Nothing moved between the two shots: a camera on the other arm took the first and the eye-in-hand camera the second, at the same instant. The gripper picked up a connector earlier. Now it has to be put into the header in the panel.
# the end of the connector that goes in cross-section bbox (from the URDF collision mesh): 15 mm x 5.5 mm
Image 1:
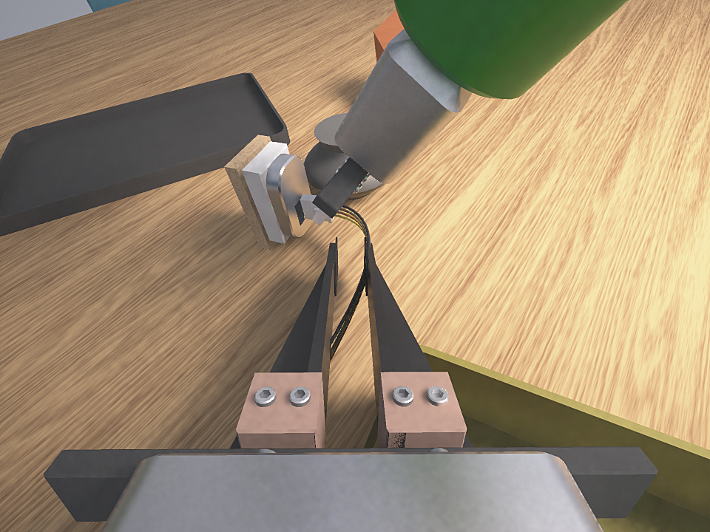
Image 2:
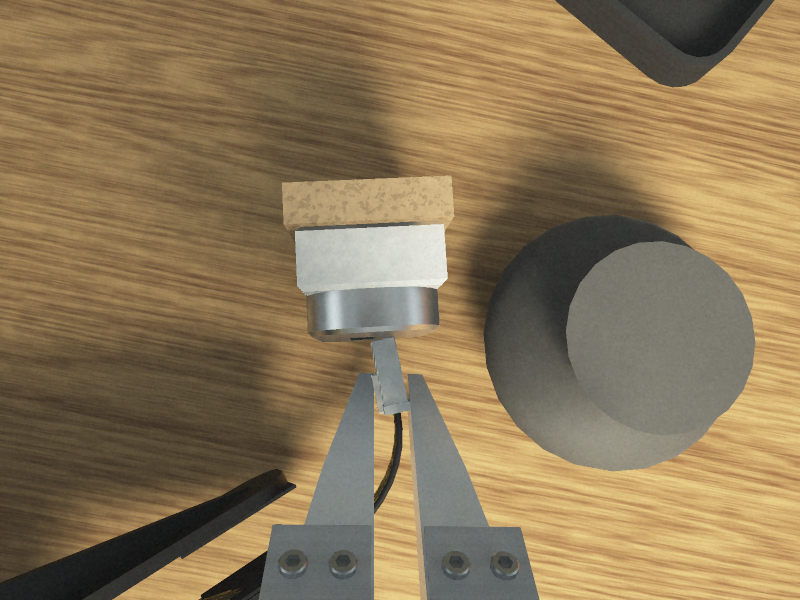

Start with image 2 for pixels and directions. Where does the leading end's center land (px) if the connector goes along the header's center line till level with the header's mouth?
(381, 337)

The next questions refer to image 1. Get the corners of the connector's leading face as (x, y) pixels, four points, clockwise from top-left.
(302, 193), (307, 213), (304, 219), (299, 199)

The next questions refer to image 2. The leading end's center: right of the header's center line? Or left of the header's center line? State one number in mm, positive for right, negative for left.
+5

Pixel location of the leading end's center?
(381, 339)

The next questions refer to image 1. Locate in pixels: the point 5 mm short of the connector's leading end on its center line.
(311, 207)

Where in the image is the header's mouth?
(299, 213)

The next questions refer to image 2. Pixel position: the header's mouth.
(362, 338)

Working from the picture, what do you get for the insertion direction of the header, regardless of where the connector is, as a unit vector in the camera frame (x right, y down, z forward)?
[-0.06, -0.99, 0.10]

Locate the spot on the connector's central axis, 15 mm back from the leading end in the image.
(394, 401)

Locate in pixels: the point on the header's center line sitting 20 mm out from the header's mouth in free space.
(367, 422)

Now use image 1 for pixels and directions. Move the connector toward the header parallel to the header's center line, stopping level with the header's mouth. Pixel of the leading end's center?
(303, 206)

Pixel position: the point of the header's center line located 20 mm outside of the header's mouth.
(330, 220)

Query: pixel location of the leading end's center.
(303, 206)

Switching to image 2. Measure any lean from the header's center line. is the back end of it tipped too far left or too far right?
right

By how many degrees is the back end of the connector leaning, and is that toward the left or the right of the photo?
8.4°, toward the right.

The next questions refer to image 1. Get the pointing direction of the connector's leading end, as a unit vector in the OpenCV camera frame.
[-0.96, -0.13, 0.23]
